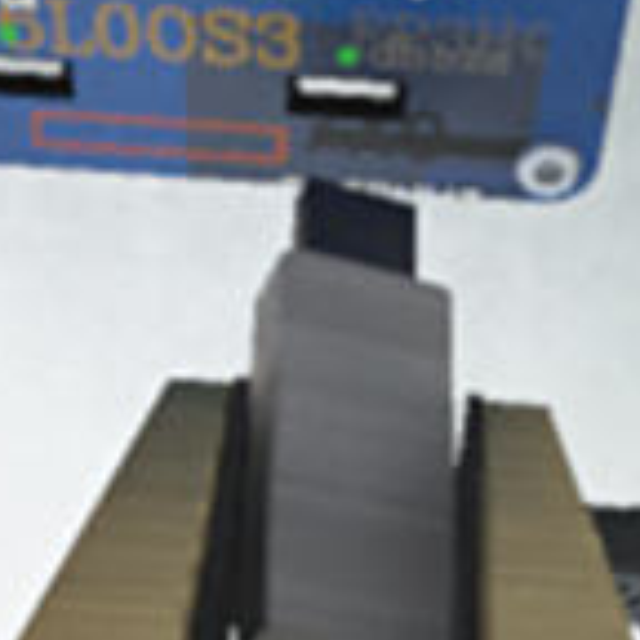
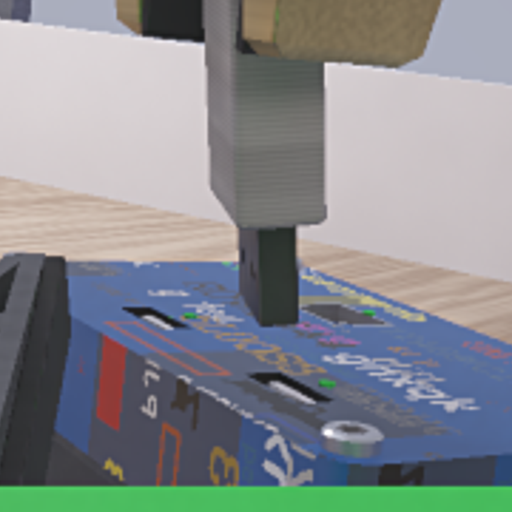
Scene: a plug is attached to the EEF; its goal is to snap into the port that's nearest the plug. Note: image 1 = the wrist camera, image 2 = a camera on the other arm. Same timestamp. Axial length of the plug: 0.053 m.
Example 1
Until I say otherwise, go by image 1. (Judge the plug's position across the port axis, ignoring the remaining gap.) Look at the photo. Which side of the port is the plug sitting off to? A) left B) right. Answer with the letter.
B
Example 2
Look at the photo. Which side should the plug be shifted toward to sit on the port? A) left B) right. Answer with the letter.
A
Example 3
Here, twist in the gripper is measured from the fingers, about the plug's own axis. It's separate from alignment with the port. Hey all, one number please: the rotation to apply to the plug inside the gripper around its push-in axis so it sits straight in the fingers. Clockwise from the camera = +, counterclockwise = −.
-19°
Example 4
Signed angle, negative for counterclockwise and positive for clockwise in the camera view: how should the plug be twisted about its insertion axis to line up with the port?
-19°
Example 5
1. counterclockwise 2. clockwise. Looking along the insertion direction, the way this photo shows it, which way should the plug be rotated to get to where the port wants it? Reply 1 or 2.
1
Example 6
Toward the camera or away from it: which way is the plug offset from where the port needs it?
Away
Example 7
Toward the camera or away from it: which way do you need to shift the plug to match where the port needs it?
Toward
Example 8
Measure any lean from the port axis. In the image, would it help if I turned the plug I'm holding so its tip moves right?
Yes
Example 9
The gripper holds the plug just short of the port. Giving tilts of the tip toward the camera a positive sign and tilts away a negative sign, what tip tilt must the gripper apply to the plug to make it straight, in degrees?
-11°
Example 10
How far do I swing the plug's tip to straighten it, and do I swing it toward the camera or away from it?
11°, away from the camera
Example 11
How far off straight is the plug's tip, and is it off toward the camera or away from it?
11°, toward the camera
